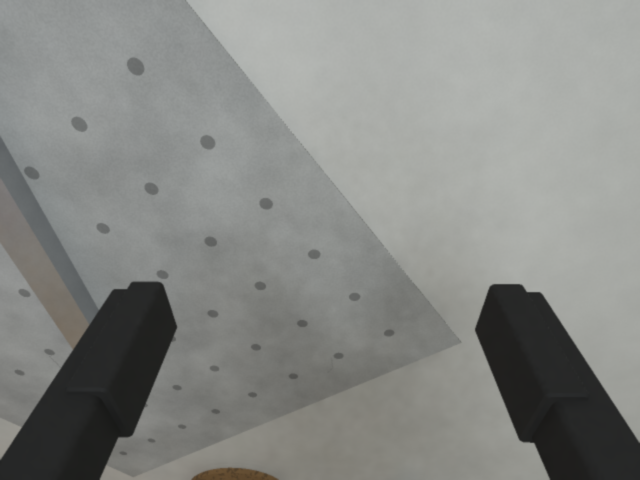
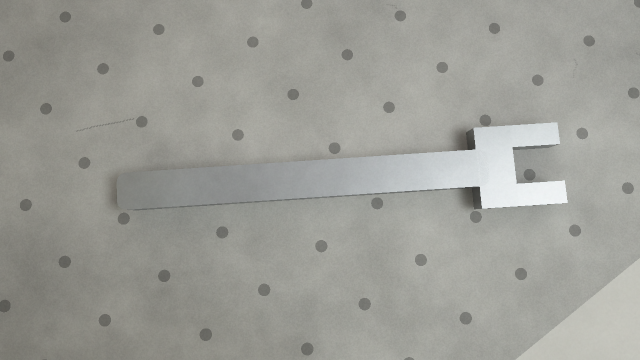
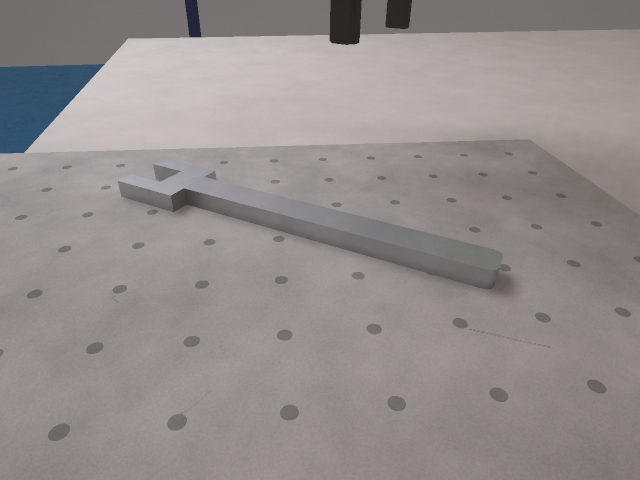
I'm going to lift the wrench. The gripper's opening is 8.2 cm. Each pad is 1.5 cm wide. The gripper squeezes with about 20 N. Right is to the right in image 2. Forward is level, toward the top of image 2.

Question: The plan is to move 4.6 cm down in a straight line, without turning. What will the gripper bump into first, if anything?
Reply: Nothing
